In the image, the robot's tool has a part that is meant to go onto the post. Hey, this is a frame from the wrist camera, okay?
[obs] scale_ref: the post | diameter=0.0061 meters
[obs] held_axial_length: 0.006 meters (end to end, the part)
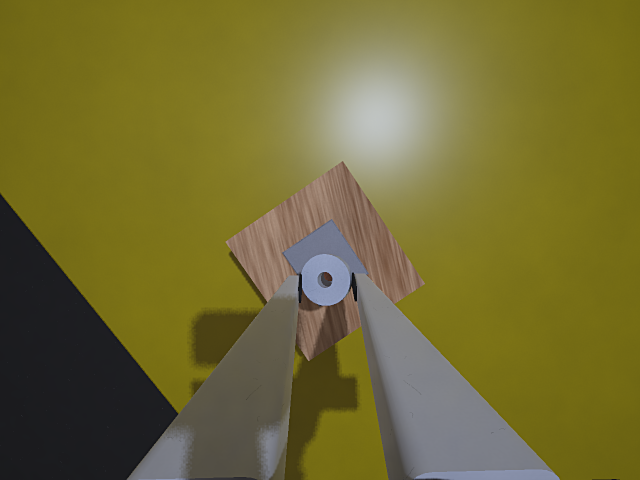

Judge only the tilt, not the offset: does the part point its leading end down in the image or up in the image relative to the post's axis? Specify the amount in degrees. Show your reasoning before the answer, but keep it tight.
Leading end at x=328, y=278
10 mm back along its center line: x=322, y=280
If it were straight, that would be at x=328, y=282
The difference has a component of 1.4 px up in the image
At about 2.19 px/mm, that's 1.4 / 2.19 = 0.6 mm
Its back end leans asin(0.6 / 10) = 3° that way, so its leading end points down in the image
=> 3 degrees down

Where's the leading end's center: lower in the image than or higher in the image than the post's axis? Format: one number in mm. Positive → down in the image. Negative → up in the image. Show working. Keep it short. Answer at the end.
Leading end at x=328, y=278, post at x=330, y=275
Gap along the axis ≈ 10.8 mm
Pushed straight on, it lands at x=327, y=275
Its miss has a component of 0.1 px up in the image
Scale that way ≈ 1.97 px/mm
Offset = 0.1 / 1.97 = 0.1 mm
=> -0.1

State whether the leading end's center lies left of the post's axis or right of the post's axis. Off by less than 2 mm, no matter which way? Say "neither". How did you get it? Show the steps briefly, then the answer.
Leading end at x=328, y=278, post at x=330, y=275
Gap along the axis ≈ 10.8 mm
Pushed straight on, it lands at x=327, y=275
Its miss has a component of 2.2 px left
Scale that way ≈ 1.99 px/mm
Offset = 2.2 / 1.99 = 1.1 mm
=> neither

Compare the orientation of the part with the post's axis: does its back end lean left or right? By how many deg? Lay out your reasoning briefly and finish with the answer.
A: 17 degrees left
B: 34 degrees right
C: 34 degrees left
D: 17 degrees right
Leading end at x=328, y=278
10 mm back along its center line: x=322, y=280
If it were straight, that would be at x=328, y=282
The difference has a component of 6.4 px left
At about 2.21 px/mm, that's 6.4 / 2.21 = 2.9 mm
Its back end leans asin(2.9 / 10) = 17° that way, so its leading end points right
=> A
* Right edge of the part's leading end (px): x=352, y=279
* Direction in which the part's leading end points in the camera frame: [0.29, 0.00, 0.96]
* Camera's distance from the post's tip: 20.5 cm
